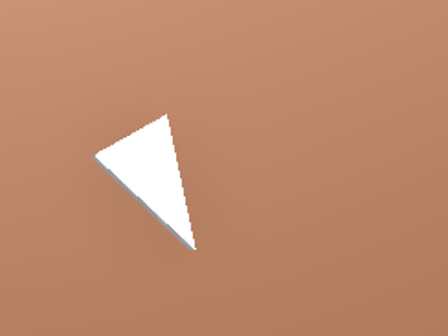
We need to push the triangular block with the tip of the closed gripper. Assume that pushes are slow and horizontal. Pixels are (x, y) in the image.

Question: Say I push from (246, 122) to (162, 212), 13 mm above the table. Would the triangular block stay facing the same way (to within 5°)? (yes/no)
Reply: no
